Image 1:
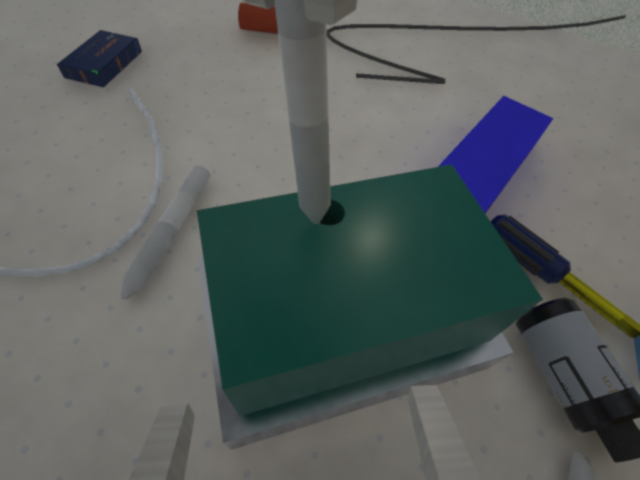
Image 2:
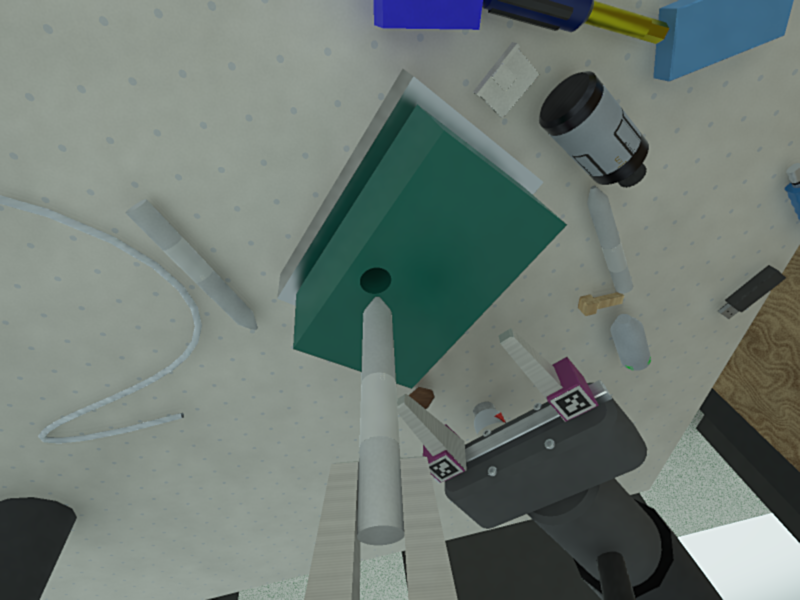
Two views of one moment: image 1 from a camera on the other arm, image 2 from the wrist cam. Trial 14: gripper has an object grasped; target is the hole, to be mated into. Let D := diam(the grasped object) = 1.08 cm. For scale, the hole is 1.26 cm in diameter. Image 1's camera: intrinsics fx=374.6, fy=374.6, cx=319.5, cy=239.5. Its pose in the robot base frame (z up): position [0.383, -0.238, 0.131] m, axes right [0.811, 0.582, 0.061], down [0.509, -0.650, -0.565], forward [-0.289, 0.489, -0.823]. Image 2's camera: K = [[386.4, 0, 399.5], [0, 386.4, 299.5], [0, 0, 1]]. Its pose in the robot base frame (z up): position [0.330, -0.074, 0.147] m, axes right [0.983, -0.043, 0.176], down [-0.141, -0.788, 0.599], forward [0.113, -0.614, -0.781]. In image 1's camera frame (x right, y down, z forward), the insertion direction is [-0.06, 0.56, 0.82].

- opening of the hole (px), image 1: (328, 212)
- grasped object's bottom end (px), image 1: (316, 221)
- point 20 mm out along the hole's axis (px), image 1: (333, 174)
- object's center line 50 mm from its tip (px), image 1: (306, 92)
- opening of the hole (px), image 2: (375, 281)
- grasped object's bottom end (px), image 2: (377, 299)
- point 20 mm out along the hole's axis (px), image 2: (382, 312)
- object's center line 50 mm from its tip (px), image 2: (378, 400)
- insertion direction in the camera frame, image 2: [-0.18, -0.60, 0.78]
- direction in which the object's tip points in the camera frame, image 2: [-0.06, -0.61, 0.79]
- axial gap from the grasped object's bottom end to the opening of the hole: 2.0 mm
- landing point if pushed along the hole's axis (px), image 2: (376, 296)
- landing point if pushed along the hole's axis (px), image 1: (315, 224)
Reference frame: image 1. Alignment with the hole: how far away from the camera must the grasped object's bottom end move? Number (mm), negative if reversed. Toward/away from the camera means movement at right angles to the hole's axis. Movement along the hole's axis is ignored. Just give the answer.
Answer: +6.5
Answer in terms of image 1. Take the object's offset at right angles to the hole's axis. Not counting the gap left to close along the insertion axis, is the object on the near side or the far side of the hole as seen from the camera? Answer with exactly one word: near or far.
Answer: near
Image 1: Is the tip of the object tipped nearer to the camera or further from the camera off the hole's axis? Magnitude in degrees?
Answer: nearer, 3.4°
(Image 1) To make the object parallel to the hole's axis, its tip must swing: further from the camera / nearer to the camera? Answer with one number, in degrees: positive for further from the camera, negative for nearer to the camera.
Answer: +3.4
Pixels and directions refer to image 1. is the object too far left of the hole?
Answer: yes
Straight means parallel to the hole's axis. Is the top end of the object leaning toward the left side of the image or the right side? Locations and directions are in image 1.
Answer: Left side
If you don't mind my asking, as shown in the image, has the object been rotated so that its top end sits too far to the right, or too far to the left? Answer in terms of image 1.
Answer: Its top end sits 6.1° too far to the left.
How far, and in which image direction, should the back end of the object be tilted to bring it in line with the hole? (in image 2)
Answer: 7.0° to the right
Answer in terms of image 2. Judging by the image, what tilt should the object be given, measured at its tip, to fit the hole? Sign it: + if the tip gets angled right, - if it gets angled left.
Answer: -7.0°
